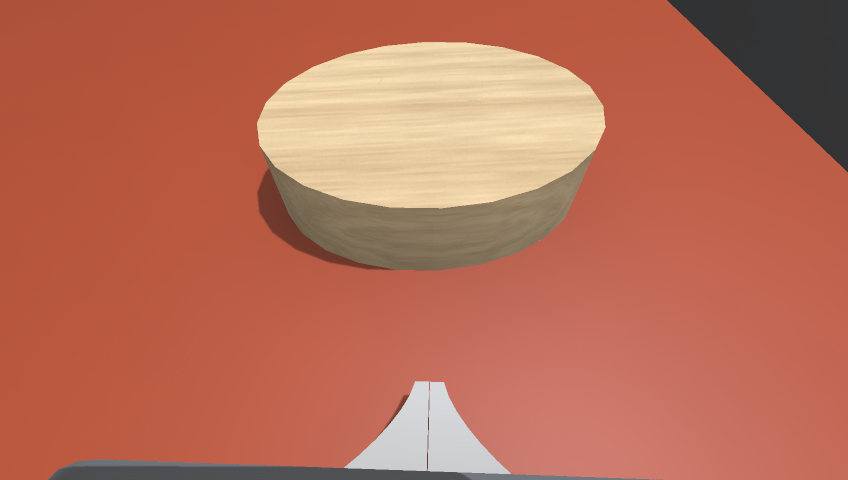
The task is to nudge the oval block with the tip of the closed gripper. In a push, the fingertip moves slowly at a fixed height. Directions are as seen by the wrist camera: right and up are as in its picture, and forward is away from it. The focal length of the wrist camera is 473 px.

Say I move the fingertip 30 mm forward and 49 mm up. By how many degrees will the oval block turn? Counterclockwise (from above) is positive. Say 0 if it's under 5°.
0
